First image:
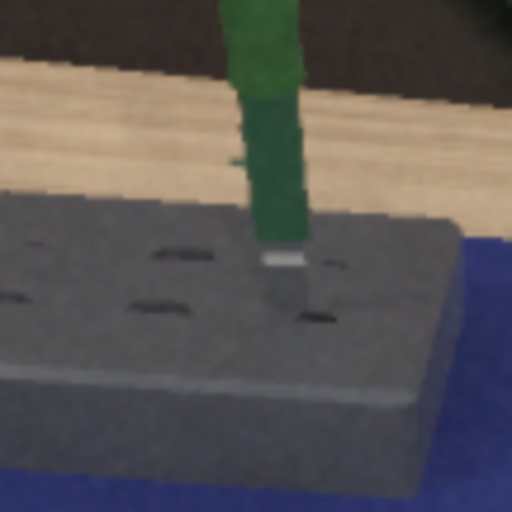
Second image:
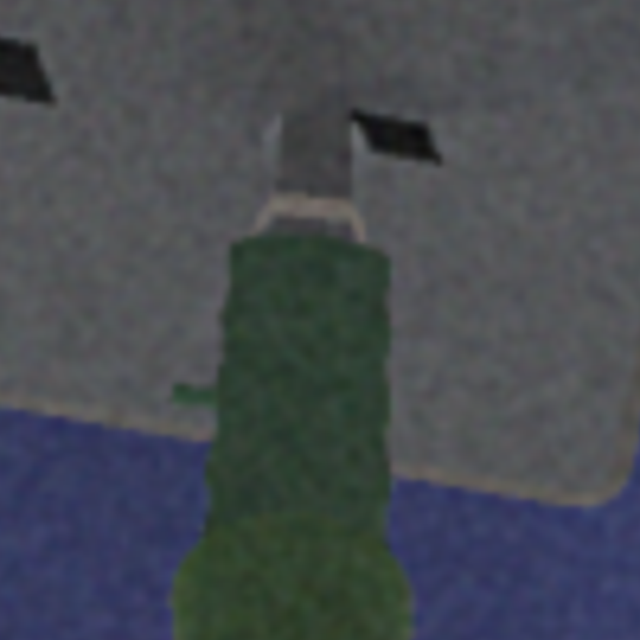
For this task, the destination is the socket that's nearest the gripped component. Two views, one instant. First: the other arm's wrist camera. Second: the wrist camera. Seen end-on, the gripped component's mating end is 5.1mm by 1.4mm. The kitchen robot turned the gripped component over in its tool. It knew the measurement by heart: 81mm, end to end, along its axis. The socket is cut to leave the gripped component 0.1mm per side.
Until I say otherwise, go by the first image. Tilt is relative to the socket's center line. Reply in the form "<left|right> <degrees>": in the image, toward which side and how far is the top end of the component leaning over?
left 2
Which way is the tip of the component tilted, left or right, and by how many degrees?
Right, 2 degrees
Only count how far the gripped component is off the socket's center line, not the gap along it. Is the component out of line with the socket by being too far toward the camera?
No
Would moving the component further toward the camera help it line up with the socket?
Yes
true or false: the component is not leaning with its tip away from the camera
false
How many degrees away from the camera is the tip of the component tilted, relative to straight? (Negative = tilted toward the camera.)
13°
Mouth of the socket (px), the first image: [317, 317]
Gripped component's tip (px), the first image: [290, 307]
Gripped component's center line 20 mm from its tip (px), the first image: [277, 188]
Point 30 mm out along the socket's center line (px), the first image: [308, 103]
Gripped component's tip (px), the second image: [316, 127]
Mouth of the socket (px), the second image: [386, 135]
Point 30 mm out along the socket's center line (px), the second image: [411, 343]
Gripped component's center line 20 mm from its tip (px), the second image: [304, 353]
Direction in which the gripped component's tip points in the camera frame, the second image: [0.04, -0.38, 0.92]
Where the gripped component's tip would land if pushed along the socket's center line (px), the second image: [315, 121]
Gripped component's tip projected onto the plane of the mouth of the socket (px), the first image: [290, 315]
